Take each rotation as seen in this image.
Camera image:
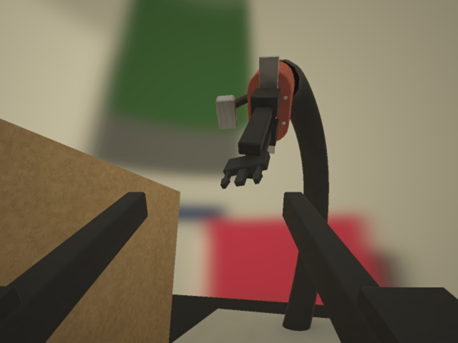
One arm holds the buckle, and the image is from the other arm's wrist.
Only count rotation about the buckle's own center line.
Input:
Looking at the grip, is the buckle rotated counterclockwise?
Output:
Yes
